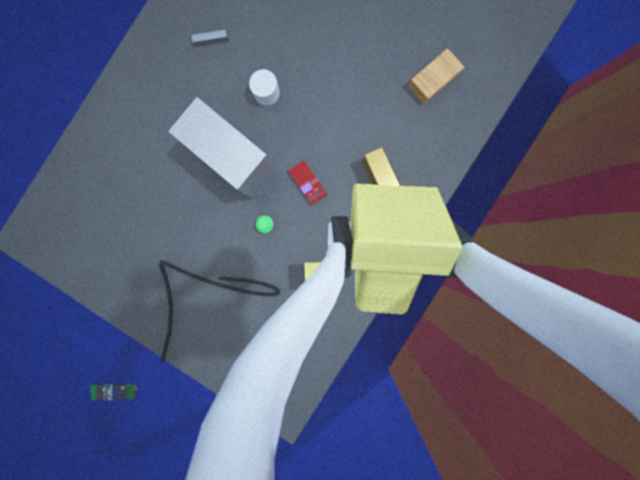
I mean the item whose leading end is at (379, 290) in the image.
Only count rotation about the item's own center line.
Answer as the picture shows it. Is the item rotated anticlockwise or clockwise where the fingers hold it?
Clockwise

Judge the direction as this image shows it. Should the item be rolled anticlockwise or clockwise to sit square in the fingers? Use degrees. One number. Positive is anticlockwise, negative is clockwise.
5

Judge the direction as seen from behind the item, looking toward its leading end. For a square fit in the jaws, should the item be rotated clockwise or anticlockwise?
Anticlockwise
